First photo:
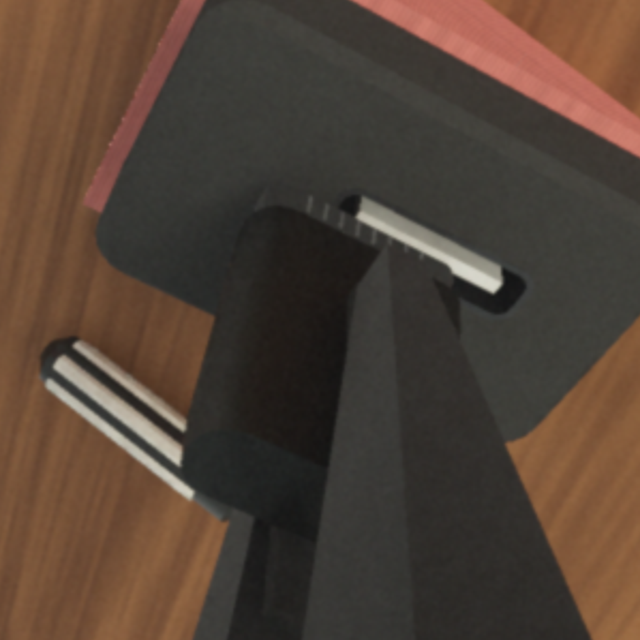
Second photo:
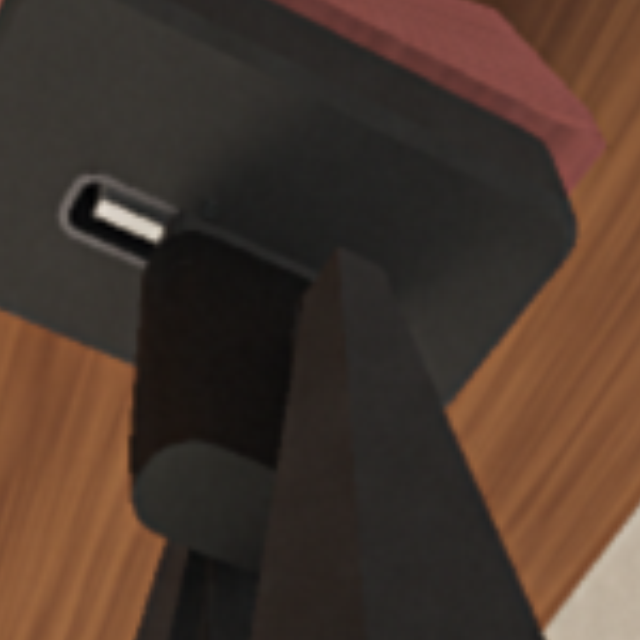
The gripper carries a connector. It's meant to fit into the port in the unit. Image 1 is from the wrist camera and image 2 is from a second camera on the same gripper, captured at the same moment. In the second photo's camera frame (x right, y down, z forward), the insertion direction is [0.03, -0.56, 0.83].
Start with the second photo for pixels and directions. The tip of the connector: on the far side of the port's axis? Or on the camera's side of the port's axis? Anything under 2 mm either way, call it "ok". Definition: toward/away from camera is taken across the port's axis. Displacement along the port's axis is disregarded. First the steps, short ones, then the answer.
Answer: The second photo: tip at (267, 276), port at (184, 249)
The first photo: tip at (354, 239), port at (428, 256)
Let g be the gap along the axis, d the offset away from the second photo's camera, and s the offset to the right in the second photo
s ≈ 10.0 mm
In the second photo it looks 2.4 mm out along the axis: 0.54 g + 0.84 d - 0.05 s = 2.4
In the first photo it looks -2.3 mm out along the axis: 0.56 g - 0.83 d - 0.09 s = -2.3
Solving: g = 1.3 mm, d = 2.6 mm
Answer: Far side
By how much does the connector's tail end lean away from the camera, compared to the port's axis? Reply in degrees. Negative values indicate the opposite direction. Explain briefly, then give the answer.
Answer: Tip at (267, 276)
30 mm back along its center line: (281, 427)
If it were straight, that would be at (269, 442)
The difference has a component of 15.4 px towards the camera
At about 7.75 px/mm, that's 15.4 / 7.75 = 2.0 mm
Its tail end leans asin(2.0 / 30) = 4° that way, so its tip points away from the camera
Answer: -4
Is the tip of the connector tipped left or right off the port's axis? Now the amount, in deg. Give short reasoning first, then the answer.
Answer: Tip at (267, 276)
30 mm back along its center line: (281, 427)
If it were straight, that would be at (269, 442)
The difference has a component of 10.3 px right
At about 10.1 px/mm, that's 10.3 / 10.1 = 1.0 mm
Its tail end leans asin(1.0 / 30) = 2° that way, so its tip points left
Answer: Left, 2°
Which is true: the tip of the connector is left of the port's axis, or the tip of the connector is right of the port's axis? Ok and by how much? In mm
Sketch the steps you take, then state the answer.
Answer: Tip at (267, 276), port at (184, 249)
Gap along the axis ≈ 1.2 mm
Pushed straight in, it lands at (267, 271)
Its miss has a component of 84.4 px right
Scale that way ≈ 8.43 px/mm
Offset = 84.4 / 8.43 = 10.0 mm
Answer: Right, 10.0 mm
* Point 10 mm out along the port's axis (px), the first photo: (428, 299)
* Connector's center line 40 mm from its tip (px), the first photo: (322, 463)
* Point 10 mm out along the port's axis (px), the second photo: (180, 297)
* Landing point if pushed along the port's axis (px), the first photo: (355, 234)
